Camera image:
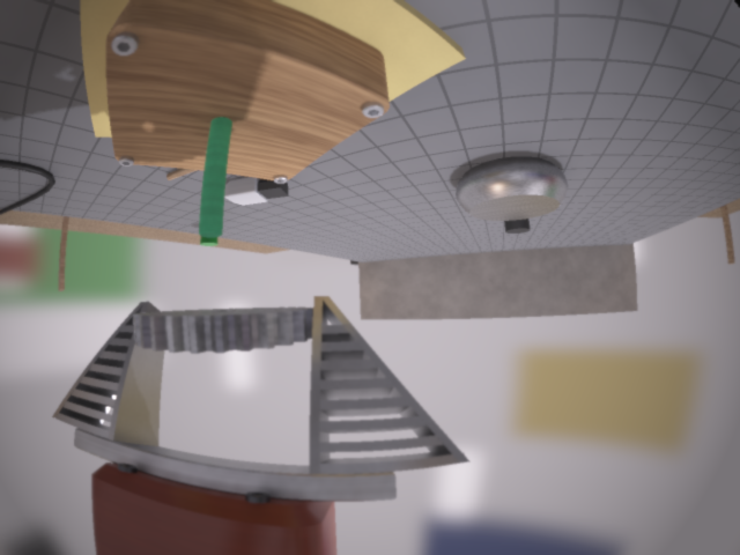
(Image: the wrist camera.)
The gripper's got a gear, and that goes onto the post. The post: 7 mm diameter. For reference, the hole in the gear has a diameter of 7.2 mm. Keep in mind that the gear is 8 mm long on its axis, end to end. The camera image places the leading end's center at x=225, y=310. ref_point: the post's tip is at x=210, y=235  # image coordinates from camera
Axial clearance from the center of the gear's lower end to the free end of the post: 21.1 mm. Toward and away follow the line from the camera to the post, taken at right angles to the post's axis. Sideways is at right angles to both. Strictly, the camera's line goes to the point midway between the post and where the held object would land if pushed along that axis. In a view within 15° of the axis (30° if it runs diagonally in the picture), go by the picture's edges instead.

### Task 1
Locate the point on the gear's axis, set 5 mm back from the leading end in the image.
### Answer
x=226, y=328
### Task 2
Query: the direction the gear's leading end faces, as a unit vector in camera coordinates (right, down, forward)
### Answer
[-0.04, -1.00, 0.03]
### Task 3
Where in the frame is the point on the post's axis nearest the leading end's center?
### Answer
x=210, y=311
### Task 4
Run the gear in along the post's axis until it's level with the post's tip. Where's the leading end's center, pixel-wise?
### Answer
x=224, y=237
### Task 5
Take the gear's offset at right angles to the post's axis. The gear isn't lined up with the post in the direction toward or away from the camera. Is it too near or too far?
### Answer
Too far
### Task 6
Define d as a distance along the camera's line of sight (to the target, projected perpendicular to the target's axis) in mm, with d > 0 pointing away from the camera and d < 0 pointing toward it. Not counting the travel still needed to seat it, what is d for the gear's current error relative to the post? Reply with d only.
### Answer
3
